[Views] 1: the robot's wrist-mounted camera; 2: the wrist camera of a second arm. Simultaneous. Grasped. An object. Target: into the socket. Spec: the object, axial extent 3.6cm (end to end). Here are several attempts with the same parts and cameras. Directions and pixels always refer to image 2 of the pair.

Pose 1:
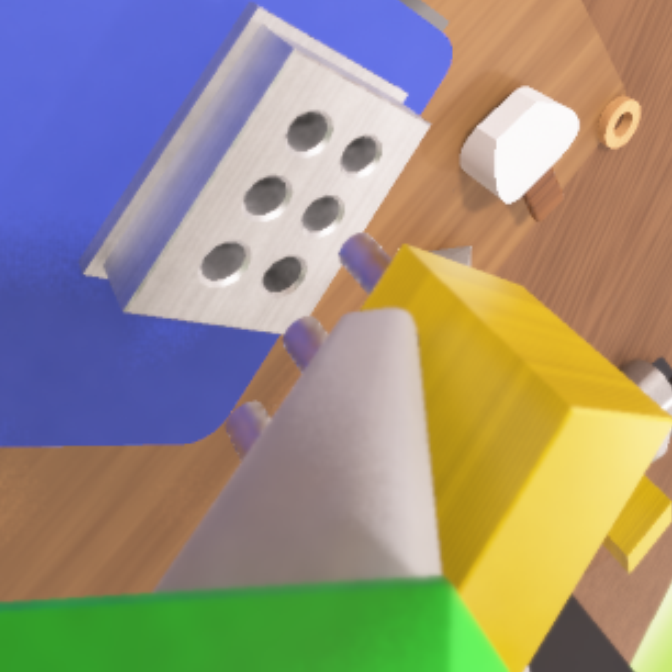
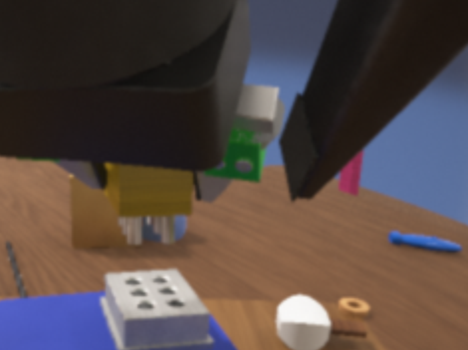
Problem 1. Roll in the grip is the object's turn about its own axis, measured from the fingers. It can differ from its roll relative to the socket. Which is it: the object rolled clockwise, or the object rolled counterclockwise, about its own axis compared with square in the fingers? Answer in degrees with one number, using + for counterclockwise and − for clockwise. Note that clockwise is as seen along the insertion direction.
30
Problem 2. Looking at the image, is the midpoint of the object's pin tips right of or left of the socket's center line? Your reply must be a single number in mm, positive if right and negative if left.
-4

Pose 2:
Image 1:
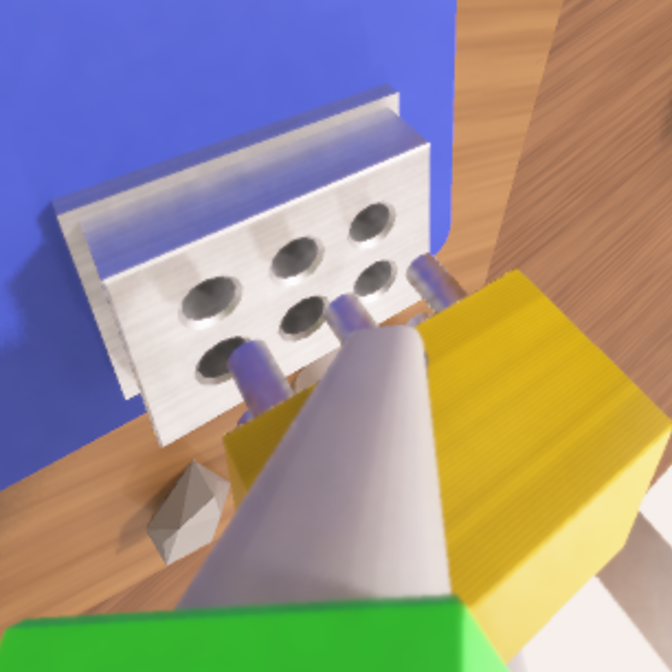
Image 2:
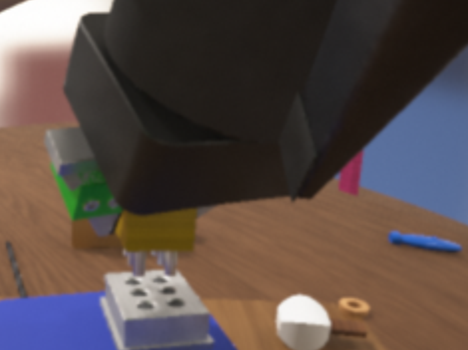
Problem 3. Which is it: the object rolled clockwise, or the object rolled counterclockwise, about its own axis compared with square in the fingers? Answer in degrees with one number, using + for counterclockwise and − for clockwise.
-17
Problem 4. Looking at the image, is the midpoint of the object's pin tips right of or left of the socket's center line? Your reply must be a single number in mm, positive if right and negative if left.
-2

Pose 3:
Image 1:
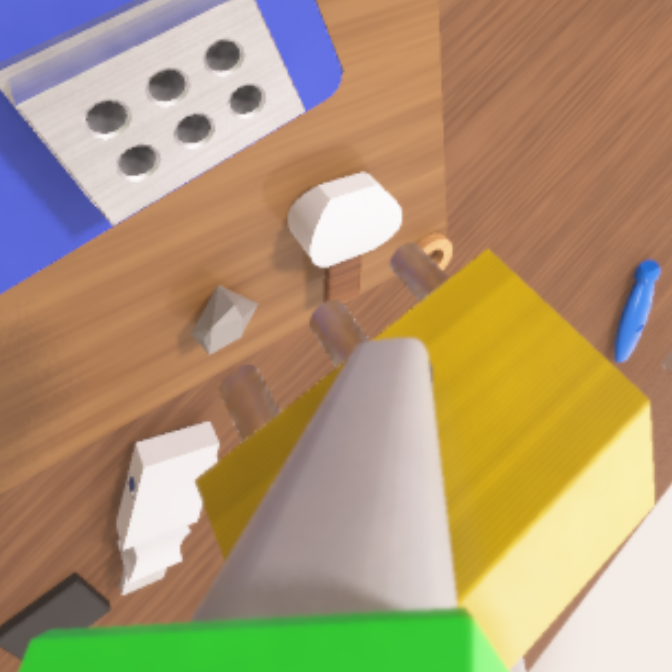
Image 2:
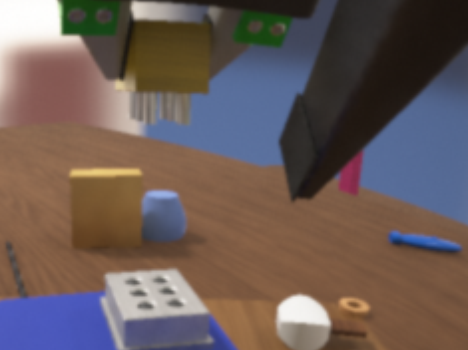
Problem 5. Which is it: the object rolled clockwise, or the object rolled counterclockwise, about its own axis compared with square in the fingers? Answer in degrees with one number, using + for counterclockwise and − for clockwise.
0
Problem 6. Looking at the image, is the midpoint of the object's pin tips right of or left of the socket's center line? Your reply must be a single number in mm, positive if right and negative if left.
0

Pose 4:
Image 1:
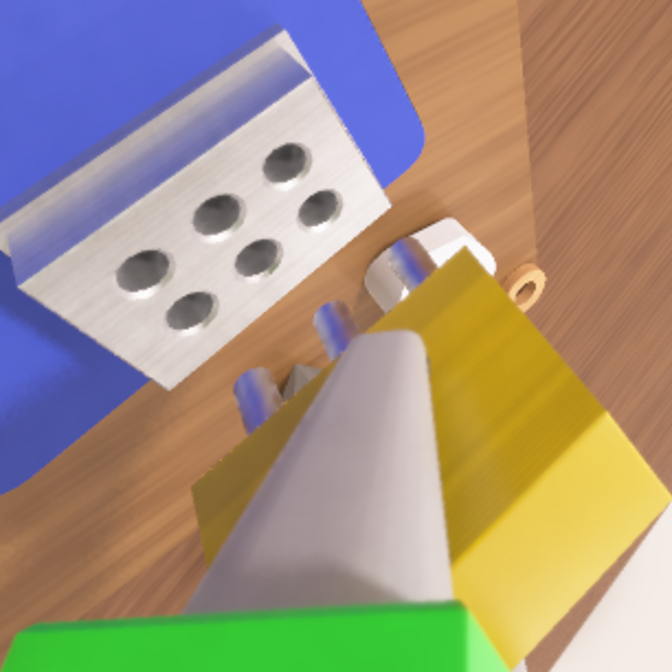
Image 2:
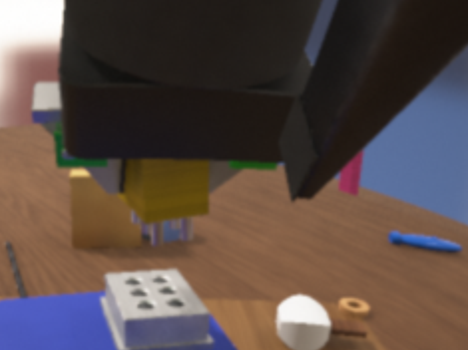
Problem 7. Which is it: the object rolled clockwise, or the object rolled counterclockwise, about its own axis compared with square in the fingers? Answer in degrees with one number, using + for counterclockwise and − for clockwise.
13
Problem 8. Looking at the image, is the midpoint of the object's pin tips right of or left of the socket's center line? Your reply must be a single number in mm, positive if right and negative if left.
2

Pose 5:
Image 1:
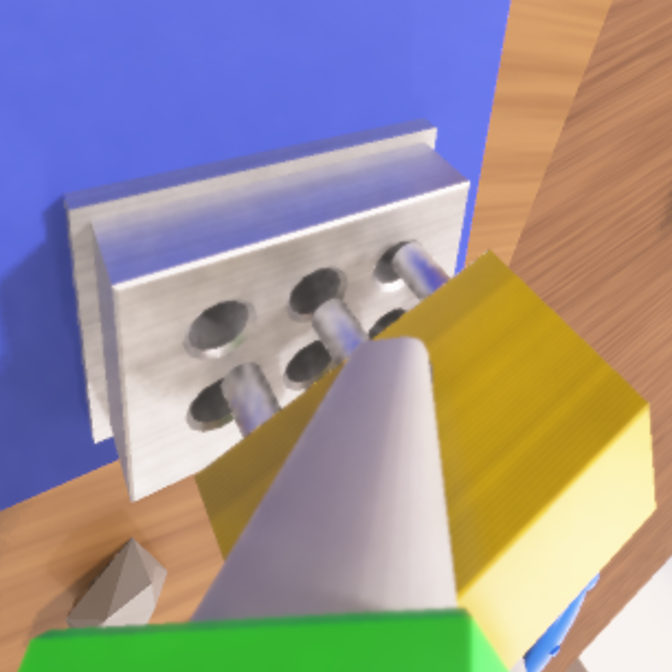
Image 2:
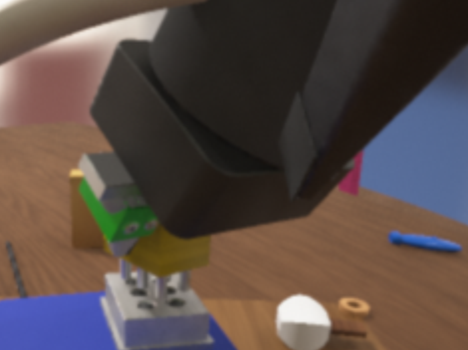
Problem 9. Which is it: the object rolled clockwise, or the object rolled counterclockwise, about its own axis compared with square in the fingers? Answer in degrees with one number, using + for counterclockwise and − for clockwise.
0
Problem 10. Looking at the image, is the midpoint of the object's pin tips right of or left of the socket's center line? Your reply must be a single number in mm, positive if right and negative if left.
0

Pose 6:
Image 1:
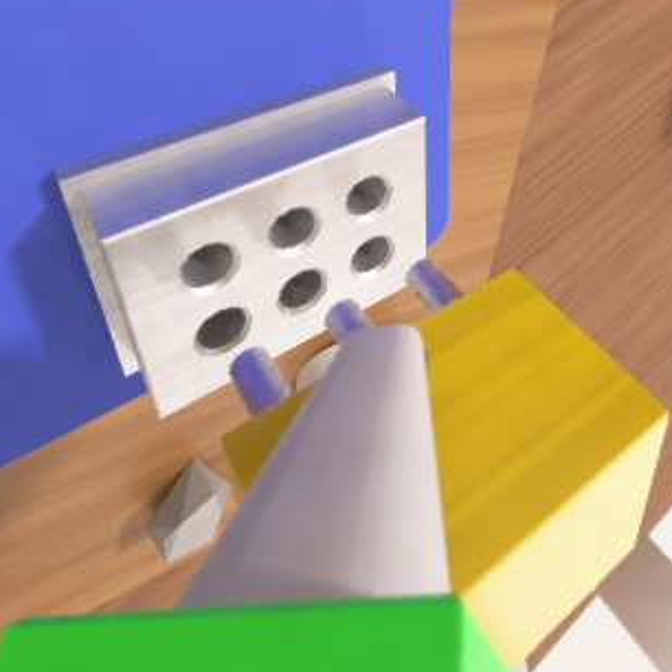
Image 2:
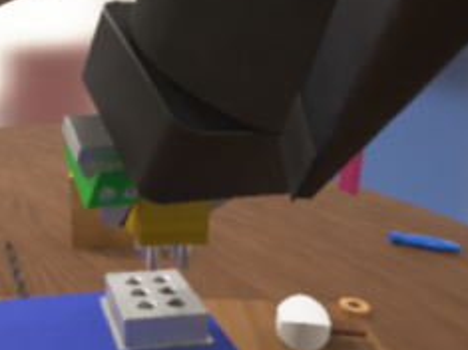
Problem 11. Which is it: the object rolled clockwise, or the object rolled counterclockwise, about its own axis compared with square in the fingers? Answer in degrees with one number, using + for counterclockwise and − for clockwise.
-16
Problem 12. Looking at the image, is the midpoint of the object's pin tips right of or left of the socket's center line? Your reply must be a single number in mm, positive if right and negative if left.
2
